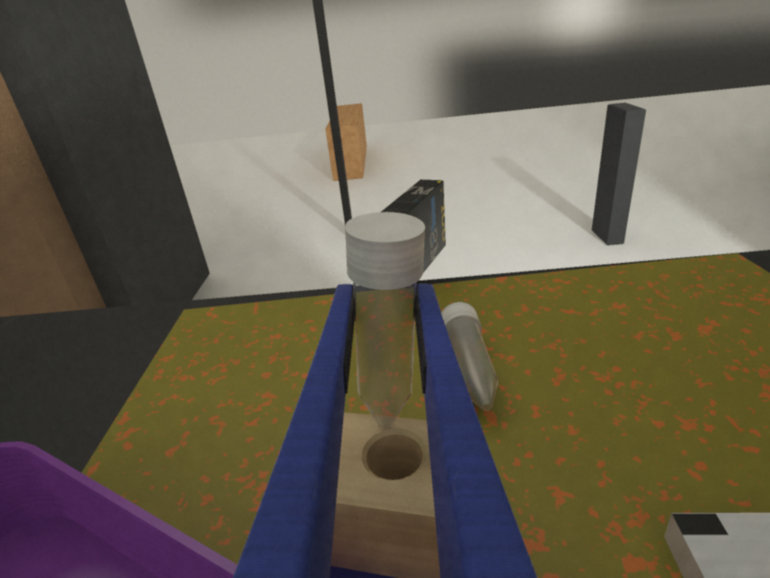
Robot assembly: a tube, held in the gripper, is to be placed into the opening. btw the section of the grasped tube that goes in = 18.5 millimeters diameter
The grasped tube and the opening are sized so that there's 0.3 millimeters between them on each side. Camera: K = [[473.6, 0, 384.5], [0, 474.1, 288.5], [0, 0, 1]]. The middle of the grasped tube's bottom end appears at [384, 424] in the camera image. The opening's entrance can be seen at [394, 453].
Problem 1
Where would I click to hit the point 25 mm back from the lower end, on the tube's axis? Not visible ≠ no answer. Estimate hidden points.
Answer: [384, 368]
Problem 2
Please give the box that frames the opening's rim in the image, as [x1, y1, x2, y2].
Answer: [366, 431, 422, 476]
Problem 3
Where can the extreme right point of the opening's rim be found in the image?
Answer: [422, 449]
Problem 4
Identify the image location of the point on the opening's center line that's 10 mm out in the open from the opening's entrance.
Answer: [391, 431]
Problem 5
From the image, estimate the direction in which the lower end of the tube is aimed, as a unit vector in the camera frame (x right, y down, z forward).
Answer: [0.00, 0.87, 0.49]
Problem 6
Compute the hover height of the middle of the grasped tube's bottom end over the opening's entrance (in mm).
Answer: 1.5
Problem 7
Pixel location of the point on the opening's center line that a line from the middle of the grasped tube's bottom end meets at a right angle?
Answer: [393, 449]
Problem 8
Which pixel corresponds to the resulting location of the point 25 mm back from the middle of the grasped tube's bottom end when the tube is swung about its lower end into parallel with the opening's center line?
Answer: [377, 369]
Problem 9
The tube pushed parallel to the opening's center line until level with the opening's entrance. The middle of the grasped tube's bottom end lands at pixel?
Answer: [385, 427]
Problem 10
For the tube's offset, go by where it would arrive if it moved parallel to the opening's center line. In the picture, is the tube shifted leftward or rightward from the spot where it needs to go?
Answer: It's shifted leftward.
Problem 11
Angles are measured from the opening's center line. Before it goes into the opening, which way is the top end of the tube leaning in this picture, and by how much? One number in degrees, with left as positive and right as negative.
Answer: -5.4°
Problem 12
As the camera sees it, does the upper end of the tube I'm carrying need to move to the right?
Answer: No
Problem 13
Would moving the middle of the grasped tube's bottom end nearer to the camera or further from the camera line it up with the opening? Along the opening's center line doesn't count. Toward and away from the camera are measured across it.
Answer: Nearer
